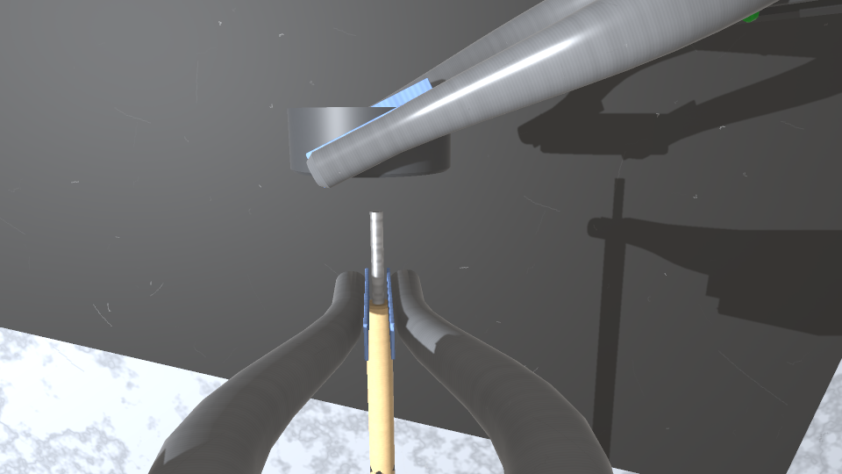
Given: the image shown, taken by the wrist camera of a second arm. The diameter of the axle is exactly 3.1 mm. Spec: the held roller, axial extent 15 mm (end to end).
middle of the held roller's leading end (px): [371, 169]
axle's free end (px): [376, 211]
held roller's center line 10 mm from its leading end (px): [370, 128]
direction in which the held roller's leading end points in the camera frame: [0.01, 0.98, 0.21]
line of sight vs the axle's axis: 78°

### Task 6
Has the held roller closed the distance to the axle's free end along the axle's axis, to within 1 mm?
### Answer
no
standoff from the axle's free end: 8.9 mm
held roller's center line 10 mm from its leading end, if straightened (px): [370, 128]
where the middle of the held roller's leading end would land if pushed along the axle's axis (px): [372, 204]

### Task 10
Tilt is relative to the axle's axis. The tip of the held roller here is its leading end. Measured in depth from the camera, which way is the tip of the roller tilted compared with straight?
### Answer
Toward the camera

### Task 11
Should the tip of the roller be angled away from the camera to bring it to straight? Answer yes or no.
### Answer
yes

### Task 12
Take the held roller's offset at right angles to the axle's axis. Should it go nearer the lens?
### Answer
Yes
